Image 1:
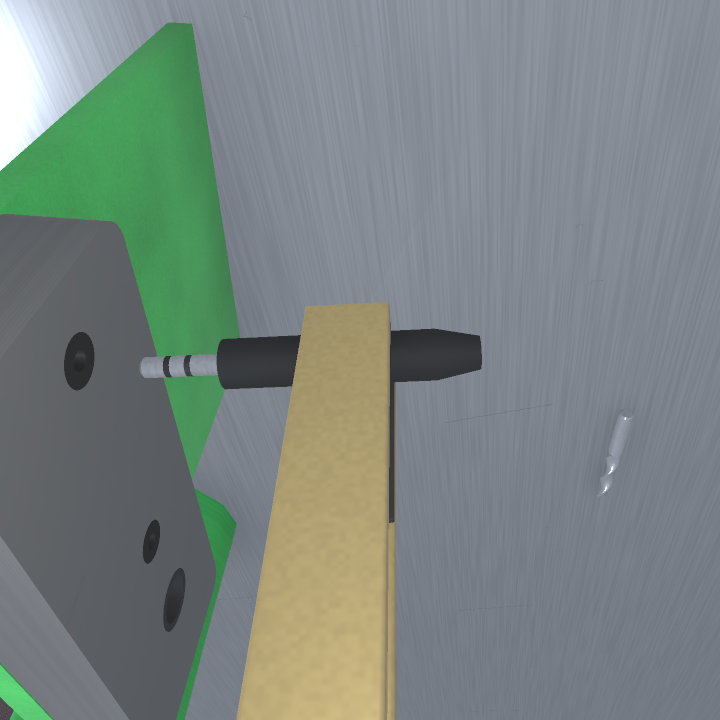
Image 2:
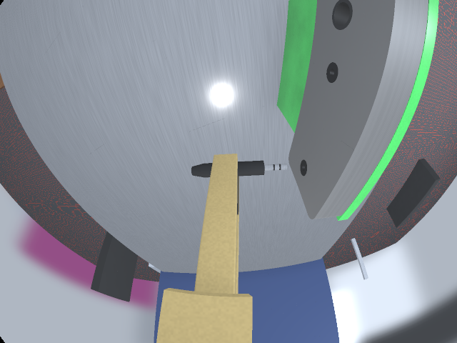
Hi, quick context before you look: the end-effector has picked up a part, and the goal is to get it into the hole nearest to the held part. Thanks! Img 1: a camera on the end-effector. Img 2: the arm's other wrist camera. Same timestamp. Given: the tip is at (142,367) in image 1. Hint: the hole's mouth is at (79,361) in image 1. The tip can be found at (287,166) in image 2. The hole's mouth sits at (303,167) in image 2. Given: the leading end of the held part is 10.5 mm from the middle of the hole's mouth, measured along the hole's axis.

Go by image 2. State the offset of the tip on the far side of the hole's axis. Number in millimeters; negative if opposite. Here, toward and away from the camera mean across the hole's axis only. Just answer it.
-0.2

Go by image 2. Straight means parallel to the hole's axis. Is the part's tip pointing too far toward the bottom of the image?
No

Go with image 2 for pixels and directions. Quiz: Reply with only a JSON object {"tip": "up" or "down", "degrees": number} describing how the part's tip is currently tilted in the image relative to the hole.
{"tip": "up", "degrees": 3}

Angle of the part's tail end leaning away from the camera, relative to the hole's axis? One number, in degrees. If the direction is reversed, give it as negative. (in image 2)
7

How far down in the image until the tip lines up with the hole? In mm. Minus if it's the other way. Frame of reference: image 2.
0.6

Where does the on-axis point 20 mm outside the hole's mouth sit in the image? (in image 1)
(197,371)

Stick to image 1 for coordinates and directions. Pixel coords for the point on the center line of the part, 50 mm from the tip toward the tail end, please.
(445,354)

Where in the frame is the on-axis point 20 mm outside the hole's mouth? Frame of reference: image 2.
(271,167)

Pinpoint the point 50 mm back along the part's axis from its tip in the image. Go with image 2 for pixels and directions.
(201,170)

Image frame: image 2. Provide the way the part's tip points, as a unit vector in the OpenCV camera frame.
[1.00, -0.04, -0.09]

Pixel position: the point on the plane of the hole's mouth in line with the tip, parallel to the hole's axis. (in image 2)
(303,166)

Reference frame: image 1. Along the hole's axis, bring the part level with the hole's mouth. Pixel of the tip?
(81,362)
